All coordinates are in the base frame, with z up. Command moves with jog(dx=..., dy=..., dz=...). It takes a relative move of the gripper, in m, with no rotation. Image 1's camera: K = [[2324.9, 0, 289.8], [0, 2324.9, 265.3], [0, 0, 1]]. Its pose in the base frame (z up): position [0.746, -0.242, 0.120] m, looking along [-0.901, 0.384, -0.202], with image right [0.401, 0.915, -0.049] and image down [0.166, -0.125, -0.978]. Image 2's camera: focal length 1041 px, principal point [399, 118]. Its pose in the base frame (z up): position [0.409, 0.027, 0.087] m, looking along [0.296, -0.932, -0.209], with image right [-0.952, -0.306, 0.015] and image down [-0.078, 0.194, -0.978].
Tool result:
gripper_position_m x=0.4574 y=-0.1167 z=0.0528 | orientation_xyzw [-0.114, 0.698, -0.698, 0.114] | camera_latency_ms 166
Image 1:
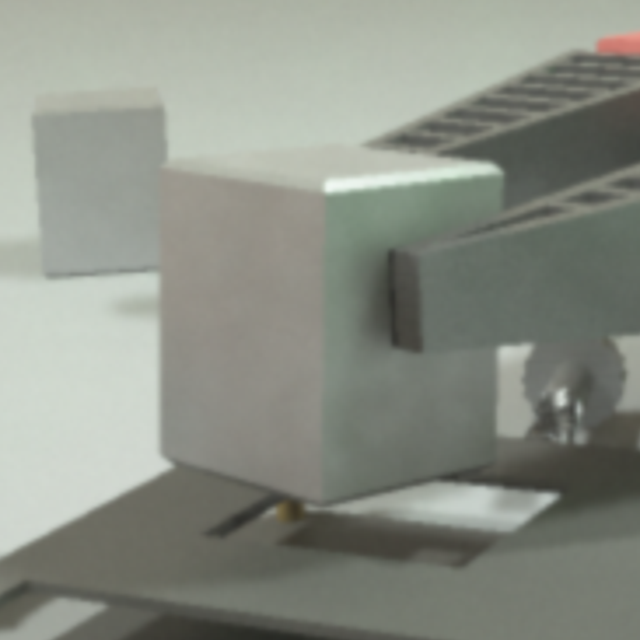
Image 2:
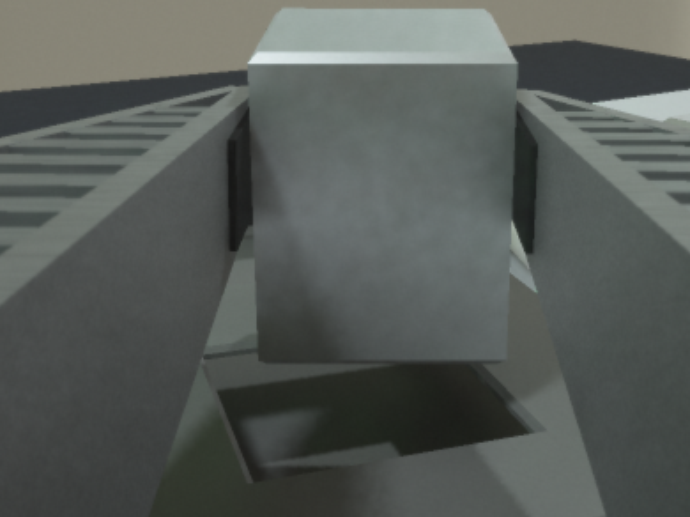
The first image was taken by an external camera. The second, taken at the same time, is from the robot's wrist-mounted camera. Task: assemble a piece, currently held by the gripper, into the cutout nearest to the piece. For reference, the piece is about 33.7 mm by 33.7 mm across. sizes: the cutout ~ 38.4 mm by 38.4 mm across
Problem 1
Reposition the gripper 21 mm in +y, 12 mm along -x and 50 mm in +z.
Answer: jog(dx=-0.0120, dy=0.0210, dz=0.0500)

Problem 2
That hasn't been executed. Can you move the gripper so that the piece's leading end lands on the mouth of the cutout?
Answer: jog(dx=0.0006, dy=0.0097, dz=-0.0077)
